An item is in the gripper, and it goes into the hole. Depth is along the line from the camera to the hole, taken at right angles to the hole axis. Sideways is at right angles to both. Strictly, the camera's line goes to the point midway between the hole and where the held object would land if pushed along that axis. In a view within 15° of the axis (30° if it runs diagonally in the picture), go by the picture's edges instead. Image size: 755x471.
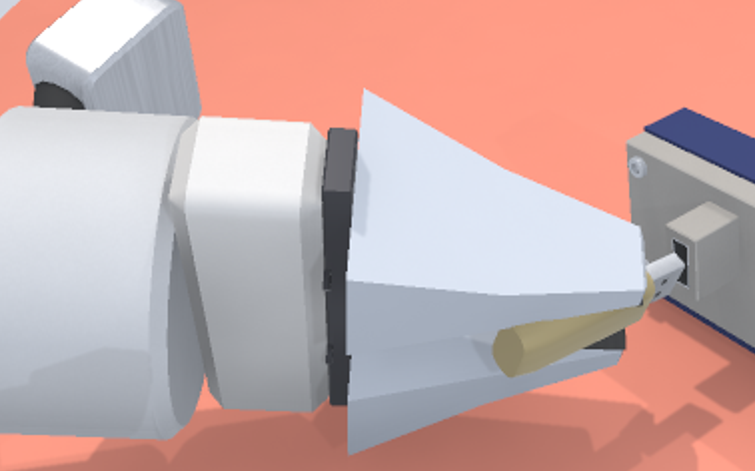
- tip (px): (672, 273)
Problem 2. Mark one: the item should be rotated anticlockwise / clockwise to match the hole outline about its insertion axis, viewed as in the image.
anticlockwise
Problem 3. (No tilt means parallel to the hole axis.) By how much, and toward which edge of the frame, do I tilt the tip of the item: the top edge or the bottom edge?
3.9° toward the top edge
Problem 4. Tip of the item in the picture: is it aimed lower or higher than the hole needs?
lower
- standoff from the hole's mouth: 4.3 mm
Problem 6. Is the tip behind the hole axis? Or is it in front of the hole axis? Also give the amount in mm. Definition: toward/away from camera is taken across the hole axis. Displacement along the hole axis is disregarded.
1.0 mm in front
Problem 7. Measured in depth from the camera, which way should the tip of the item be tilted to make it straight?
Toward the camera
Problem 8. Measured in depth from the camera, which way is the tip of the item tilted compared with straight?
Away from the camera
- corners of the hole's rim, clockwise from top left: (673, 239), (687, 246), (688, 287), (675, 279)
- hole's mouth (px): (681, 263)
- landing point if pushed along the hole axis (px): (685, 265)
